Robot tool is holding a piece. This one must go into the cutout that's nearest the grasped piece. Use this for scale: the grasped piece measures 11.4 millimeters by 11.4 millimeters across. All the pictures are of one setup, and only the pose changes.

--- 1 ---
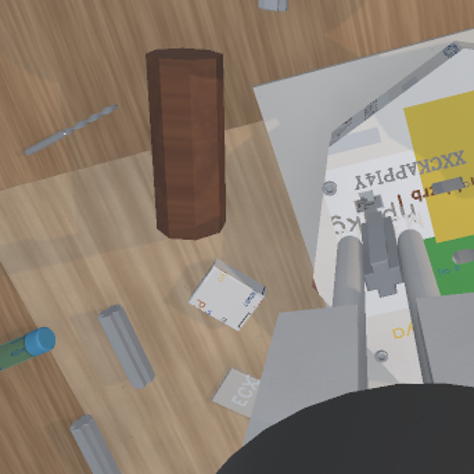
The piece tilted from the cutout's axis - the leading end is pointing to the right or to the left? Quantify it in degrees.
Left, 1°
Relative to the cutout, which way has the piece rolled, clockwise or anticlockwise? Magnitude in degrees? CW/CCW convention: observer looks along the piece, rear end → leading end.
0°
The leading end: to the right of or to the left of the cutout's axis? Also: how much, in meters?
Right, 0.004 m
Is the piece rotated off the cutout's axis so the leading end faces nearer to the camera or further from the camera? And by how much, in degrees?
Further, 6°
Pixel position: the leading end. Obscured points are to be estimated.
[378, 225]

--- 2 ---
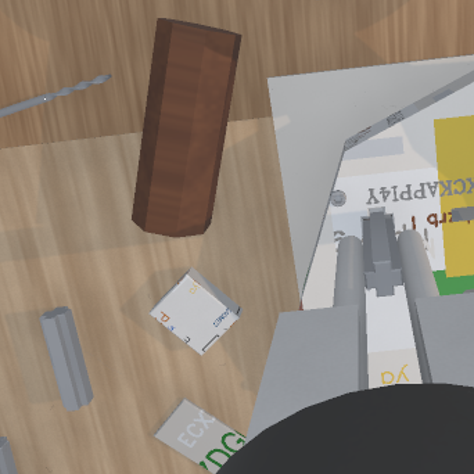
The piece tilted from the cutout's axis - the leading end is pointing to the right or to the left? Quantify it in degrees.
0°
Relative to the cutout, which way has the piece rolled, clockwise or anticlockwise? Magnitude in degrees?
0°
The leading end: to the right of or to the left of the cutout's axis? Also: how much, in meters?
0.000 m
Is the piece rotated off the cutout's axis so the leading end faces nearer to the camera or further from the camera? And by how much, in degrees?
0°
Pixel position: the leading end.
[378, 225]

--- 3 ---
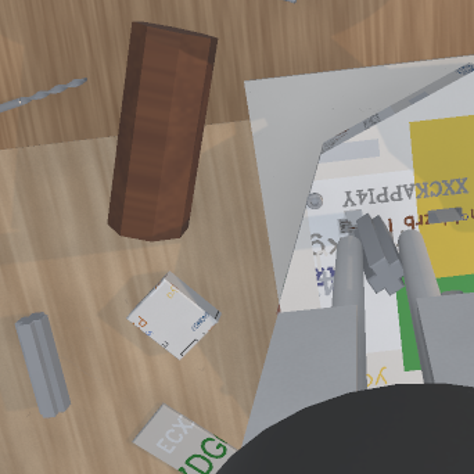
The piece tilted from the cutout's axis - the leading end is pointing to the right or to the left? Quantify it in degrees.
Left, 4°
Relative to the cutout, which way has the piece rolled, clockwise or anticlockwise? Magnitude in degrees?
Anticlockwise, 27°
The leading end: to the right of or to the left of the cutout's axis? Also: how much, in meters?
Right, 0.006 m
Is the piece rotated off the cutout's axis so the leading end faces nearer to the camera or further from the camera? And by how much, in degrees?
Further, 1°
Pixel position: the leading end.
[369, 228]

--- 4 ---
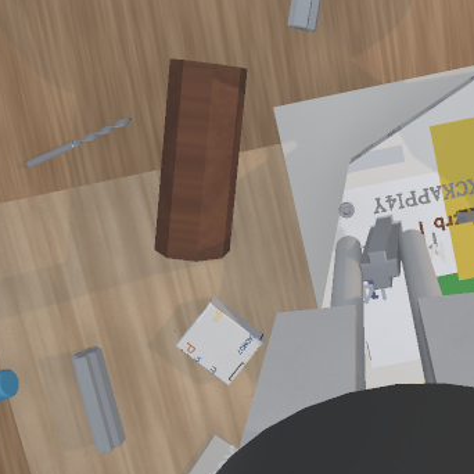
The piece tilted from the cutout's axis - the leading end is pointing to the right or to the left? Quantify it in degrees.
Right, 4°
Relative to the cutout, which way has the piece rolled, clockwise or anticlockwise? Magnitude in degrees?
Clockwise, 1°
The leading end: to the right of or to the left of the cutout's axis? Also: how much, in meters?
Left, 0.001 m
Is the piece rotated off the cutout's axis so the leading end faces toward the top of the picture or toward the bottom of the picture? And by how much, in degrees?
Up, 1°
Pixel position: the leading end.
[386, 232]

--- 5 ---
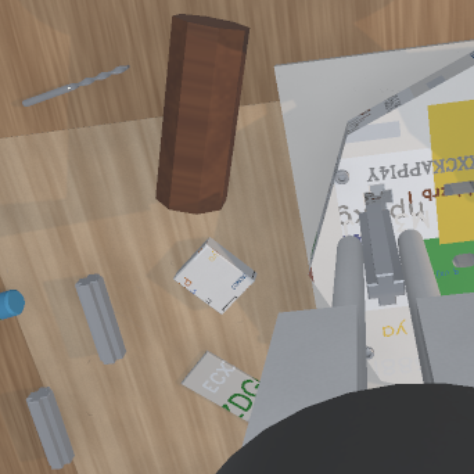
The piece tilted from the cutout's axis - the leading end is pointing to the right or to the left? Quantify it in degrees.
Left, 2°
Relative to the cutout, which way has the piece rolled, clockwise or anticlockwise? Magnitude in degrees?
Clockwise, 1°
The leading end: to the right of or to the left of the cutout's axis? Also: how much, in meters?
Left, 0.002 m
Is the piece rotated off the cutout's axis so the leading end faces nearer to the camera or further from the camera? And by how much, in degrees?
Nearer, 4°
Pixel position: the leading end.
[374, 216]

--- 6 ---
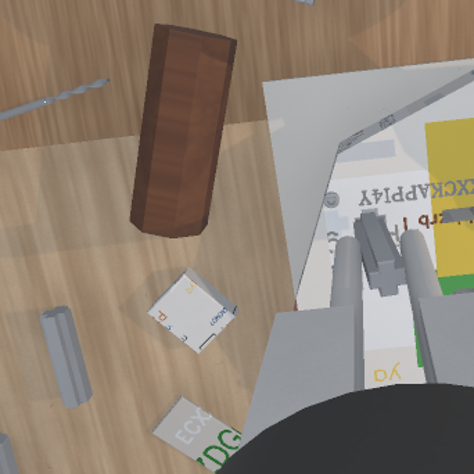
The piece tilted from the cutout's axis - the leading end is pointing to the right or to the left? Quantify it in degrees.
Left, 6°
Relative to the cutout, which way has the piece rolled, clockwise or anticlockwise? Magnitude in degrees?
0°
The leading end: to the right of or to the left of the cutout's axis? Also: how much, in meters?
Left, 0.001 m
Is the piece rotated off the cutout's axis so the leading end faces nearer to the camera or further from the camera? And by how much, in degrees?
0°
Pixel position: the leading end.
[368, 226]

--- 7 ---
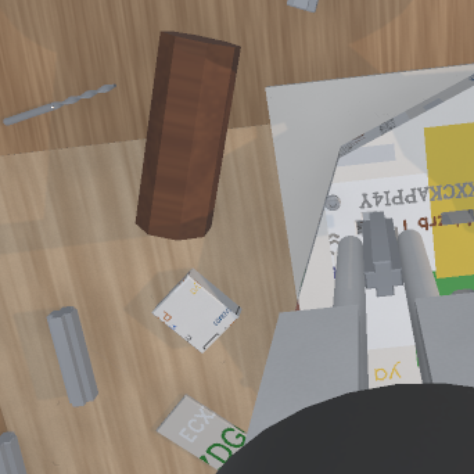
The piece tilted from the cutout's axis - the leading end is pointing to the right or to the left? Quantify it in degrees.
0°
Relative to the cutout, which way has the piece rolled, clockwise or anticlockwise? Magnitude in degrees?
0°
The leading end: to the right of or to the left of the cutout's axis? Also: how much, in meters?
Right, 0.003 m
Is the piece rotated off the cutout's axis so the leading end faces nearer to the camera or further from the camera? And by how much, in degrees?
0°
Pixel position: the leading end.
[378, 225]

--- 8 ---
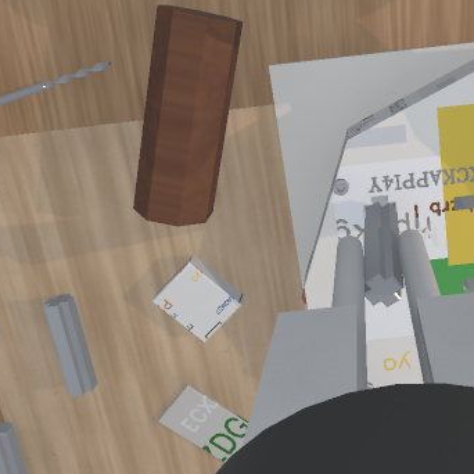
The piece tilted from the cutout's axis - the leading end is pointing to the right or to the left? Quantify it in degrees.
Right, 3°
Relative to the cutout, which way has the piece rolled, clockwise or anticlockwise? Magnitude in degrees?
Anticlockwise, 31°
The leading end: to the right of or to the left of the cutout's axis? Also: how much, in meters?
0.000 m
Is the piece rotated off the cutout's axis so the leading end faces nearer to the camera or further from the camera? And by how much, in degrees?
Nearer, 9°
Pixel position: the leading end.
[380, 215]
